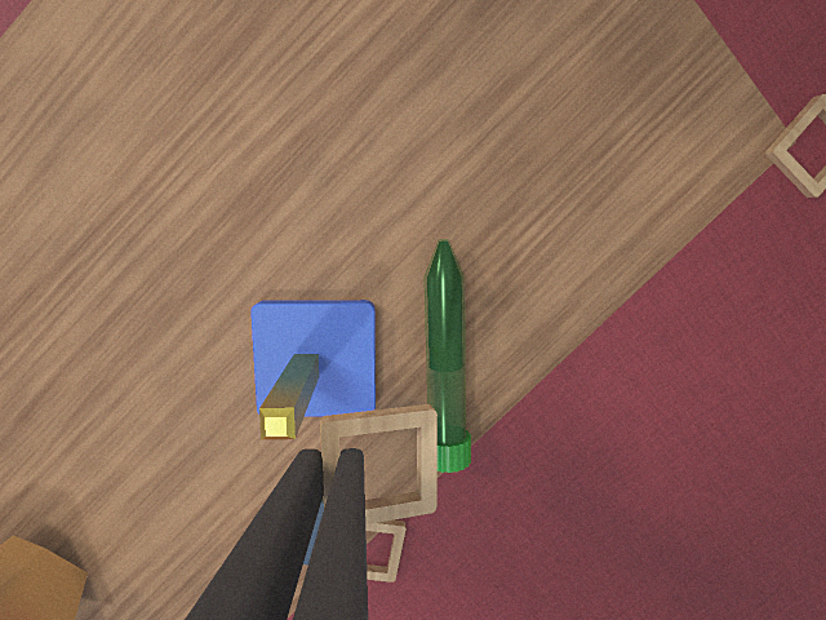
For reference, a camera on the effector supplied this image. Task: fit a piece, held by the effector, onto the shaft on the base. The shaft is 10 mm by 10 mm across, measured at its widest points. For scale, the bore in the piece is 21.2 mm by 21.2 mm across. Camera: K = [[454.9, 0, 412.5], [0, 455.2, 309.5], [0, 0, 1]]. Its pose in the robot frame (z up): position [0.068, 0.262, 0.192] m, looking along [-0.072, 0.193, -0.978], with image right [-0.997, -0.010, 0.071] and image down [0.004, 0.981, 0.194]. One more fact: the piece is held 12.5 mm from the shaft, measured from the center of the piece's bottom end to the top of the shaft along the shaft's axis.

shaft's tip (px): (275, 427)
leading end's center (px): (378, 461)
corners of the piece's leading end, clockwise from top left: (319, 415), (432, 403), (431, 503), (324, 521)
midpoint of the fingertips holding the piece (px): (332, 470)
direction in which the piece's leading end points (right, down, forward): [-0.26, -0.18, 0.95]
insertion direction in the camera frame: [-0.07, -0.19, 0.98]
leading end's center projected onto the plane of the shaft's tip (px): (378, 439)
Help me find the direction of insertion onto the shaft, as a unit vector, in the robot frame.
[0.00, 0.00, -1.00]
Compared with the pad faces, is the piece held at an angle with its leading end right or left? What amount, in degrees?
left, 14 deg
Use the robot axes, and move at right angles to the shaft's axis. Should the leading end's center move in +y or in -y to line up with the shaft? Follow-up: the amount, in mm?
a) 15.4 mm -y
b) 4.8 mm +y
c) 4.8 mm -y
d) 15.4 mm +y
c
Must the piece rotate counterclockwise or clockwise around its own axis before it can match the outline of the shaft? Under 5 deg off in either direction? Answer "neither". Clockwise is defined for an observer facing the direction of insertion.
neither
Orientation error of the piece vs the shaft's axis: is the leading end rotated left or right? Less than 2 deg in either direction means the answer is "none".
left
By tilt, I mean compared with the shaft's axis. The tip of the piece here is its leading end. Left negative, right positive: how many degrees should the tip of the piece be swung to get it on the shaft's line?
11°
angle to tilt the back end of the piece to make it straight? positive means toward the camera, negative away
-3°
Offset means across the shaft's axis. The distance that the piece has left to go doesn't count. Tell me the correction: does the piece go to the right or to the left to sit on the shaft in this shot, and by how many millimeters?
To the left, 29.9 millimeters
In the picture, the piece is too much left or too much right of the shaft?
Too much right
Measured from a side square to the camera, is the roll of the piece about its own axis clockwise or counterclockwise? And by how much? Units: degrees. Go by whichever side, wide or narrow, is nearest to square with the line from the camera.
clockwise, 18 deg
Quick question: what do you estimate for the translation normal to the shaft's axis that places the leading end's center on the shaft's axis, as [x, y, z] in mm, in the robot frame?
[29.6, -4.8, 0.0]
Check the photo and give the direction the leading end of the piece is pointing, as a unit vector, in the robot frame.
[0.19, 0.01, -0.98]
